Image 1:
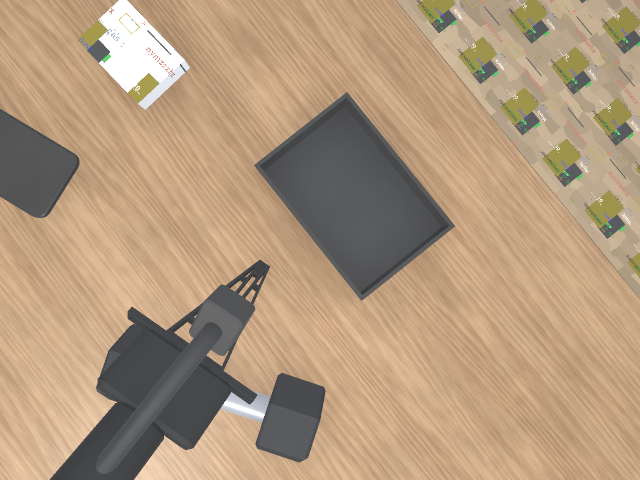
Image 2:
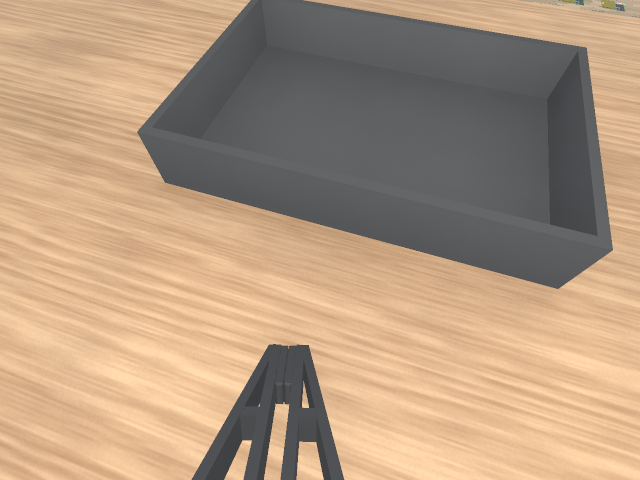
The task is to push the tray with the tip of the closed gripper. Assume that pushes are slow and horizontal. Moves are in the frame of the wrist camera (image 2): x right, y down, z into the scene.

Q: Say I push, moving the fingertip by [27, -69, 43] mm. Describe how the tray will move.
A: It slides along with almost no turn.

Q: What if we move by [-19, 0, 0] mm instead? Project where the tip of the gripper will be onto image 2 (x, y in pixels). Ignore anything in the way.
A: [230, 354]

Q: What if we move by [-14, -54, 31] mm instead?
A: [260, 199]

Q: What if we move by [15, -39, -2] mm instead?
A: [335, 234]
